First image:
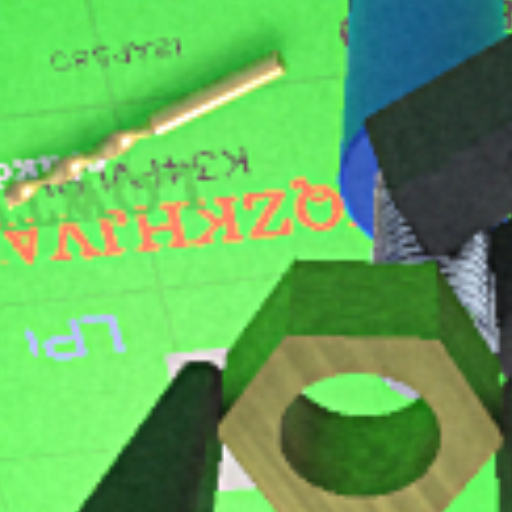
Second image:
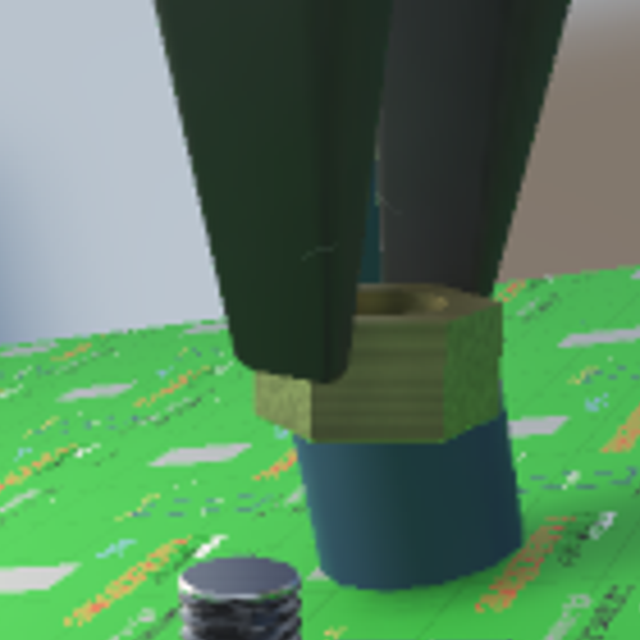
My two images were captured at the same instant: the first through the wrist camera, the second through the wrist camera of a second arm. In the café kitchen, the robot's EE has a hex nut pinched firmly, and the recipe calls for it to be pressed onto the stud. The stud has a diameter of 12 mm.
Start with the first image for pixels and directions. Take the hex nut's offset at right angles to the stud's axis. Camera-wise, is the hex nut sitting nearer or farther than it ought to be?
nearer
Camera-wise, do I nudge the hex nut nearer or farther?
farther
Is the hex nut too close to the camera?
Yes.
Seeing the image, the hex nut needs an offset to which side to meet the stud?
The right
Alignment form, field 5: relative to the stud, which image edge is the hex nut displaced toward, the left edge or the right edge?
Left edge
